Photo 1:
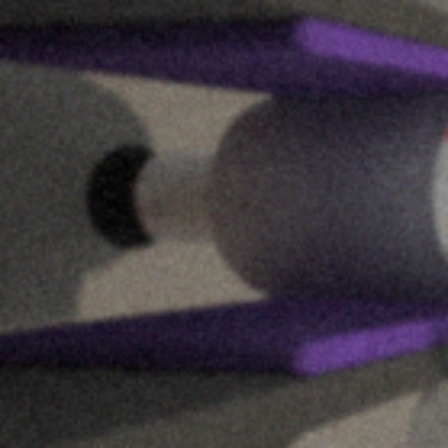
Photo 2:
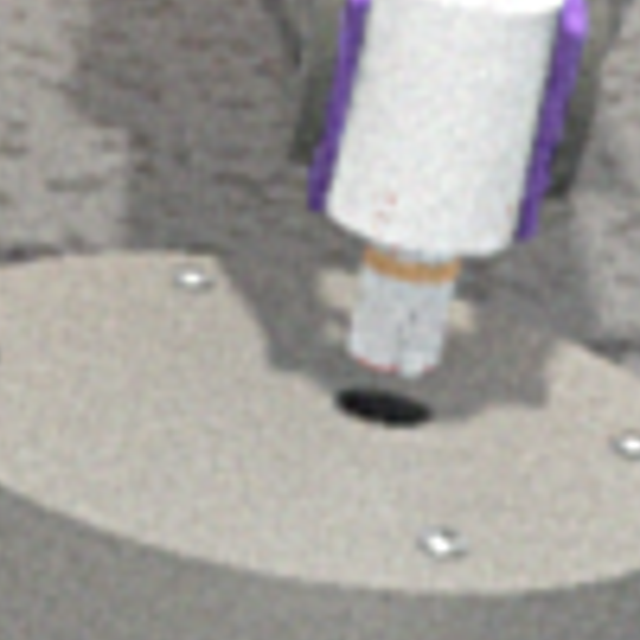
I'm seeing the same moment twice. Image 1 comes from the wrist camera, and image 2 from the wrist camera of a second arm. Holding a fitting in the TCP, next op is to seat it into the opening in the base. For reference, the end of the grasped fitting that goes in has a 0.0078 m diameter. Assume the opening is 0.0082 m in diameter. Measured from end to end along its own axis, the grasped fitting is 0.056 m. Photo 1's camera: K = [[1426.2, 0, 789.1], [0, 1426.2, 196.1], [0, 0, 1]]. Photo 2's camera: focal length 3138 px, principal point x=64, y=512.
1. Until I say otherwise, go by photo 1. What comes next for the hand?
It's lined up and straight, so slide it straight in.
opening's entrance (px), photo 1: x=133, y=197
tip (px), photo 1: x=172, y=197
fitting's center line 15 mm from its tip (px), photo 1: x=311, y=196
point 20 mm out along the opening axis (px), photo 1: x=309, y=197
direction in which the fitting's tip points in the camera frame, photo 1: [-0.90, 0.00, 0.43]
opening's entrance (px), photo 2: x=382, y=408
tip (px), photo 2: x=392, y=355
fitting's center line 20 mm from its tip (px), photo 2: x=436, y=134
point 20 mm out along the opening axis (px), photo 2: x=424, y=188
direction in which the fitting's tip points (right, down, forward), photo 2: [-0.14, 0.89, 0.43]
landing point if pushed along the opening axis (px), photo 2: x=382, y=407
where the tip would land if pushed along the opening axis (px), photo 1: x=132, y=197
